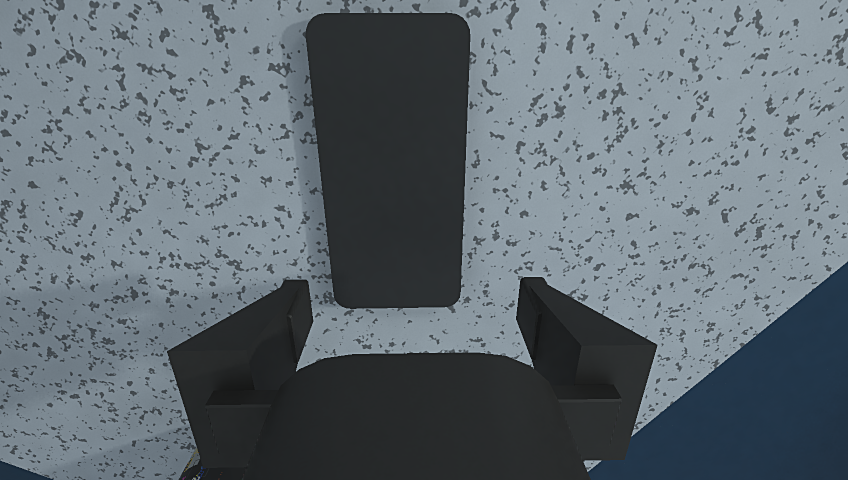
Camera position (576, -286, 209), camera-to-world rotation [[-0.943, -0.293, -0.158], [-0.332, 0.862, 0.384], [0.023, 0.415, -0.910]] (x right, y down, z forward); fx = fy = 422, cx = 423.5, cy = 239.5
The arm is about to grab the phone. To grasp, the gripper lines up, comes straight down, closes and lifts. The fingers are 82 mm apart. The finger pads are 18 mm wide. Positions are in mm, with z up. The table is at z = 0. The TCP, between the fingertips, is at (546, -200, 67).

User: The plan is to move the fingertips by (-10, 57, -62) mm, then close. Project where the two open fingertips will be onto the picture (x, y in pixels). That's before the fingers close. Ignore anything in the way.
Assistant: (328, 326) and (468, 324)

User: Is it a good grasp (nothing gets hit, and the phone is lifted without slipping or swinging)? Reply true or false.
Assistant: false

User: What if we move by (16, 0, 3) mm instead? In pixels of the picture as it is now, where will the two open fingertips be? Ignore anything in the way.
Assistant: (268, 294) and (482, 292)

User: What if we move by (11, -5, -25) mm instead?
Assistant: (302, 253) and (488, 252)

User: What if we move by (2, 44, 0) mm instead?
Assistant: (284, 382) and (472, 379)

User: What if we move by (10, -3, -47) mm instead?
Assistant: (313, 237) and (480, 236)
